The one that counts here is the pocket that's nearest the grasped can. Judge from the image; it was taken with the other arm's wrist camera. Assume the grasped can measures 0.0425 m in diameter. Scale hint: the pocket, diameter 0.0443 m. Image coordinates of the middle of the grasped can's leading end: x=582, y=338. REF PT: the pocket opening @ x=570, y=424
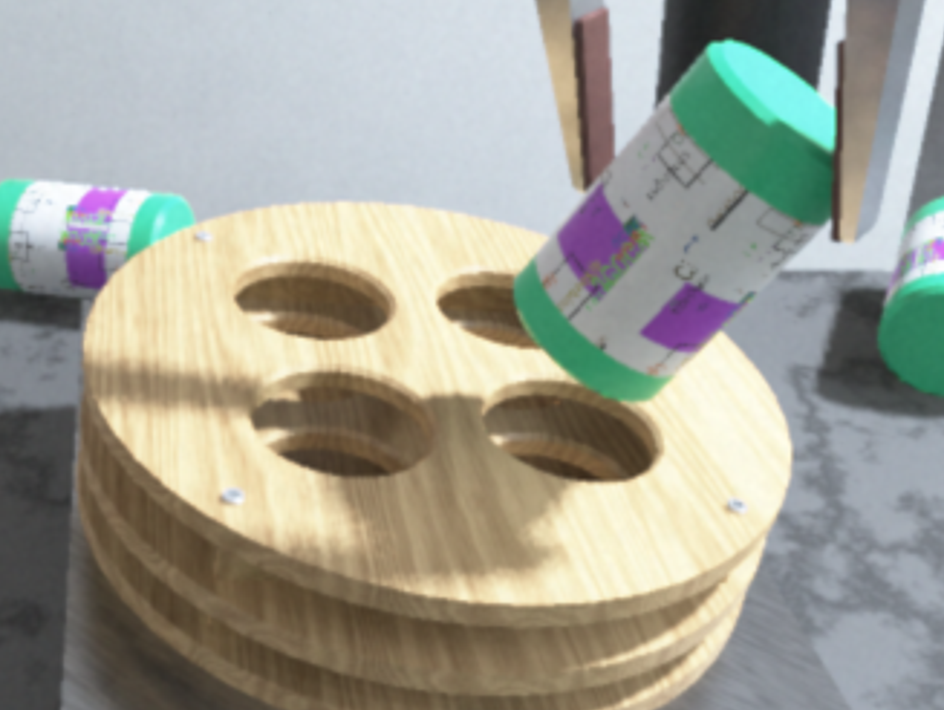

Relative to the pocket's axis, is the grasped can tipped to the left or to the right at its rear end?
Right
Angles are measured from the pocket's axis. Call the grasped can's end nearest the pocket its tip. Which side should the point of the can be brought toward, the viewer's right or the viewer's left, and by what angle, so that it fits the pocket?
The viewer's right, 24°
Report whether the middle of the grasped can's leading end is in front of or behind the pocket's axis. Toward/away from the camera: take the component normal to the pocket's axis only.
In front
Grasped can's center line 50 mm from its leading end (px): x=725, y=181
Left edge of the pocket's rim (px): x=484, y=399
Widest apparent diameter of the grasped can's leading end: 166 px
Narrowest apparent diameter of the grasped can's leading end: 71 px
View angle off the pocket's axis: 58°
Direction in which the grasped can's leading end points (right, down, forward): [-0.52, 0.69, 0.50]
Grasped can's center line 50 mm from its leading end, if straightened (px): x=636, y=140
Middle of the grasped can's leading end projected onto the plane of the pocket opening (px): x=555, y=439
